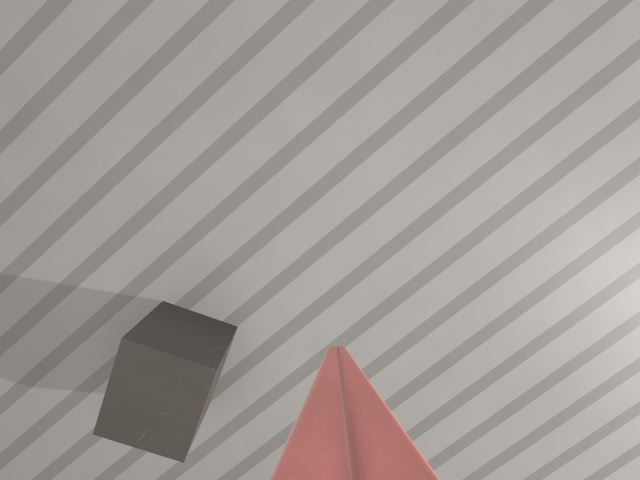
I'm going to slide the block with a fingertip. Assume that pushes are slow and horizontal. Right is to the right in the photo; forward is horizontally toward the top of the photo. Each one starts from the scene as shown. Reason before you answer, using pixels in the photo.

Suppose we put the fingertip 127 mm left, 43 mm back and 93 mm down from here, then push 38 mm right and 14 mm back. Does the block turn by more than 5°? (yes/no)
Center of mass: (172, 375)
Path: (81, 341) to (156, 366)
The line of the push goes through the center of mass.
That leaves almost no lever to turn it.
Answer: no

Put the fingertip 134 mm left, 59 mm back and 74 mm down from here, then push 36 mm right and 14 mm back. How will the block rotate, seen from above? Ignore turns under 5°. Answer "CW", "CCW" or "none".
Center of mass: (172, 375)
Path: (47, 392) to (124, 417)
Looking along the push, its line passes 18 mm right of the center of mass.
Pushing on the right turns it counterclockwise.
Answer: CCW

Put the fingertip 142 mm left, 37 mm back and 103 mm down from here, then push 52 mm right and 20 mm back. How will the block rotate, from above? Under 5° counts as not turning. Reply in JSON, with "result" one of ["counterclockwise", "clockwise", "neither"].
Center of mass: (172, 375)
Path: (62, 323) to (162, 357)
The line of the push goes through the center of mass.
That leaves almost no lever to turn it.
Answer: {"result": "neither"}

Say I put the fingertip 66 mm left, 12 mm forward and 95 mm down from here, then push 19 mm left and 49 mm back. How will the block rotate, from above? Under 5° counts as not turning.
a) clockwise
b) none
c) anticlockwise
Center of mass: (172, 375)
Path: (194, 237) to (164, 329)
Looking along the push, its line passes 12 mm right of the center of mass.
Pushing on the right turns it counterclockwise.
Answer: c
